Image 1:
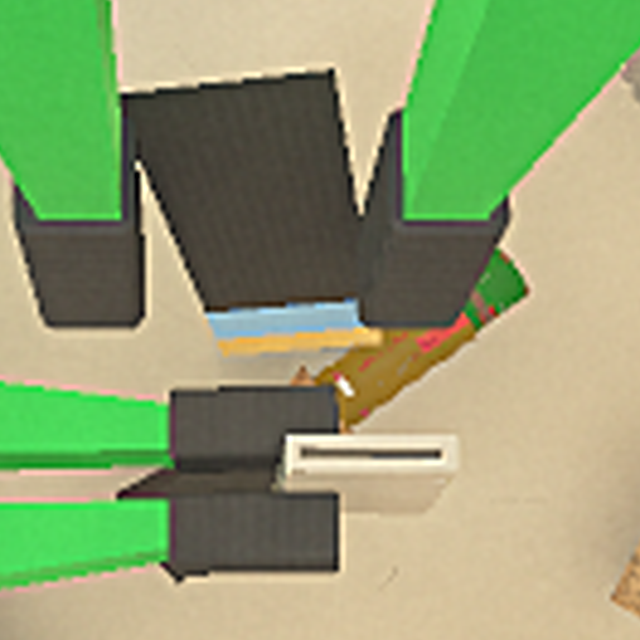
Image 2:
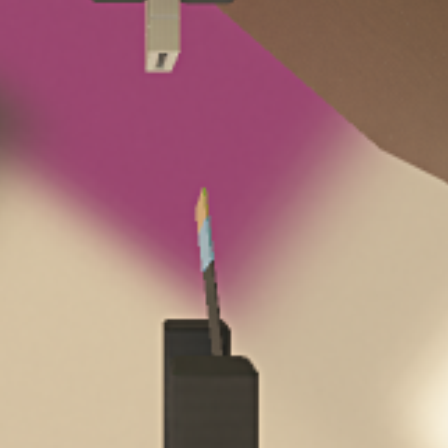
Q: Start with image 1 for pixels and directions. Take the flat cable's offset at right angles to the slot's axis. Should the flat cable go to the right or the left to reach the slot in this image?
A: The right
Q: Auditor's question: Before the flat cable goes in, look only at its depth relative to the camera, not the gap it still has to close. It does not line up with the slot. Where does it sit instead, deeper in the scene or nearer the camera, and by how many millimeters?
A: Deeper in the scene, 2 mm
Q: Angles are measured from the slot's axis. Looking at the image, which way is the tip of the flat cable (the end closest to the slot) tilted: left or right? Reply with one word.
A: right
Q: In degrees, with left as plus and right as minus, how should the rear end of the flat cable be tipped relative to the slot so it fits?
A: -13°
